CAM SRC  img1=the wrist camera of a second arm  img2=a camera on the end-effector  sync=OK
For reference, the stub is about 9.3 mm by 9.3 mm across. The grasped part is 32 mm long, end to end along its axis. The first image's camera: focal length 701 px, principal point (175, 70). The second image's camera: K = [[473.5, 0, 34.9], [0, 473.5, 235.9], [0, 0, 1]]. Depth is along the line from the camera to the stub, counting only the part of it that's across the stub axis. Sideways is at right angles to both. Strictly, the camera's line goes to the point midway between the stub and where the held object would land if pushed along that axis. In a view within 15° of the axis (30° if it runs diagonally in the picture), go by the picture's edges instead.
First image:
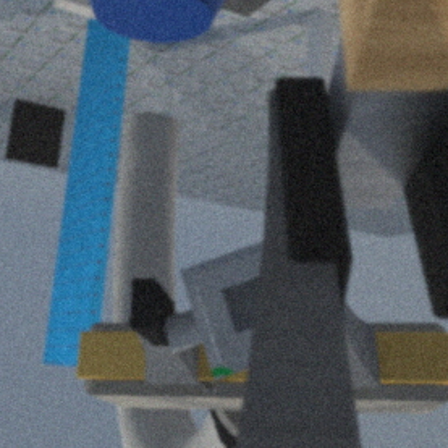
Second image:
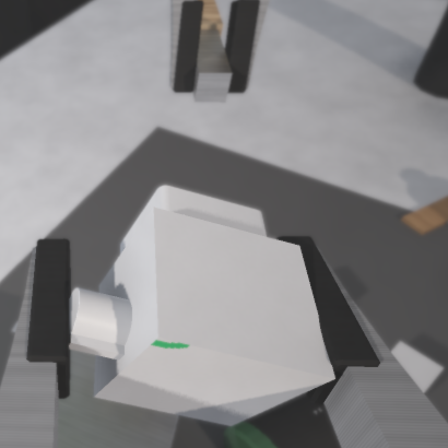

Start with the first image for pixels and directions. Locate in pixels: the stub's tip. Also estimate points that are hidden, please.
(351, 174)

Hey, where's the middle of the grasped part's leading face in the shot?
(249, 304)

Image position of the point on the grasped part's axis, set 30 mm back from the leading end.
(249, 308)

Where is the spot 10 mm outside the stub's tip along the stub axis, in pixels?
(341, 198)

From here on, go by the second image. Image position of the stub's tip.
(212, 88)

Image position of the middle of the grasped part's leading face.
(186, 229)

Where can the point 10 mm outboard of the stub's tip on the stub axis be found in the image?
(216, 103)

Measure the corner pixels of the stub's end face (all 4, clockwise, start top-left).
(199, 73), (232, 73), (225, 102), (194, 102)

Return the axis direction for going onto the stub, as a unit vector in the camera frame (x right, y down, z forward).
[0.16, -0.68, 0.72]

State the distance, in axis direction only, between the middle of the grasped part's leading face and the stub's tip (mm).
69.7 mm

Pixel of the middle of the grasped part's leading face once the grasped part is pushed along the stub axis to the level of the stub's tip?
(171, 75)

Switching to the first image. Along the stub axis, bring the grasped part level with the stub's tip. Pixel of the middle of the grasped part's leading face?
(259, 200)

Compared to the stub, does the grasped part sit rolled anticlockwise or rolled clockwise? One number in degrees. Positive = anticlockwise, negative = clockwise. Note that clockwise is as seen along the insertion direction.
-19

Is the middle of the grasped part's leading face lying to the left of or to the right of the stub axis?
Left

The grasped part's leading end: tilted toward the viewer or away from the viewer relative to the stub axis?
Toward

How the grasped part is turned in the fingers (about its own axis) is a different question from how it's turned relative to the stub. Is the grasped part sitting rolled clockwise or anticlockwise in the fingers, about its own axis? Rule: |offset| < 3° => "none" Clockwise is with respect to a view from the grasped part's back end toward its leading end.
Clockwise

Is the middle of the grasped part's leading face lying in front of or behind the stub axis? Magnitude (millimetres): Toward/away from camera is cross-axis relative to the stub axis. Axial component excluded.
In front, 7.3 mm

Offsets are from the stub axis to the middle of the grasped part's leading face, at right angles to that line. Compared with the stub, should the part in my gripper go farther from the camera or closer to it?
It should go farther from the camera.
